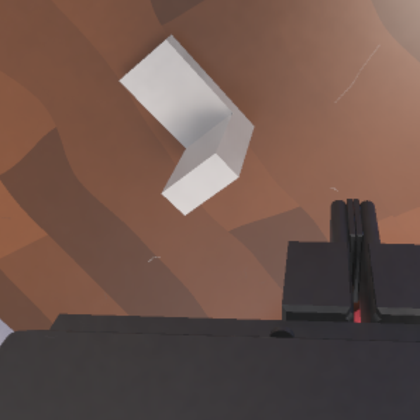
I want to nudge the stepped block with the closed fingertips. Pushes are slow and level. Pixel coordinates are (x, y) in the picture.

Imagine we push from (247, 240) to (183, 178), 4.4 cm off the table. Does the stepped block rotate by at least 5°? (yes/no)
yes
